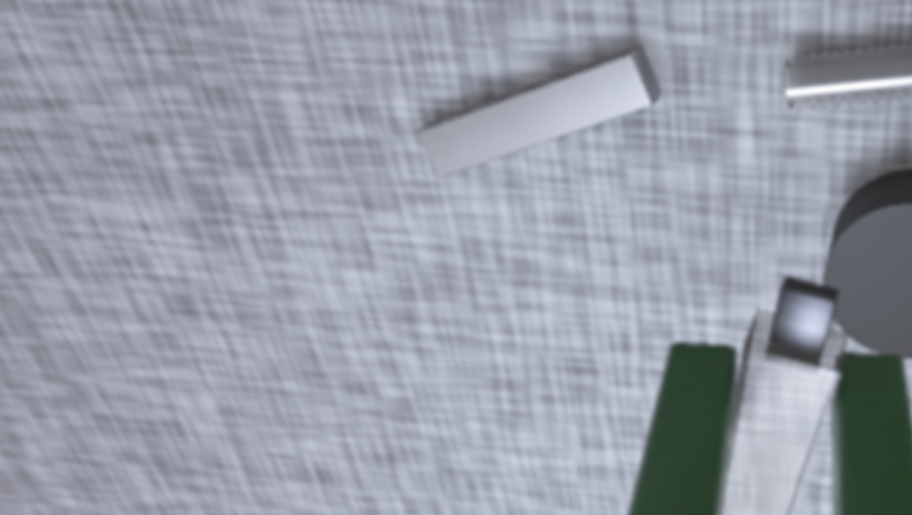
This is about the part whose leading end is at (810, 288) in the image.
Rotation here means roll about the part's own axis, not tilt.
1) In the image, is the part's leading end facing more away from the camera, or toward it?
Toward

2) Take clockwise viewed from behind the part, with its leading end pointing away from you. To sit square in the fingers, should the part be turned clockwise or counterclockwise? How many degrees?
Clockwise, 8°

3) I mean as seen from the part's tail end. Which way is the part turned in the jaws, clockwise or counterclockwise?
Counterclockwise

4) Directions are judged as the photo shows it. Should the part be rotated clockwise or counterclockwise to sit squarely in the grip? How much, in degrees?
Counterclockwise, 8°
